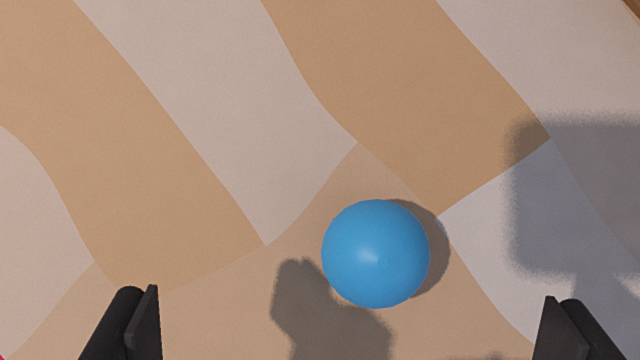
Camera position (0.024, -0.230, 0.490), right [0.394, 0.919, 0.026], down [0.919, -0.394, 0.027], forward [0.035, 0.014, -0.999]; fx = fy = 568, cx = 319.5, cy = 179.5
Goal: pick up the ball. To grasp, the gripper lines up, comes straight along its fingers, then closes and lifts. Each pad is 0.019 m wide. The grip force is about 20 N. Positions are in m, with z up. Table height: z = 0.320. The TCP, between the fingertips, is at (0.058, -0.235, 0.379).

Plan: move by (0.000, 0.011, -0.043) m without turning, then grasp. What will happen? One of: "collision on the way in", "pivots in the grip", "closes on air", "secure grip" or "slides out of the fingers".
secure grip
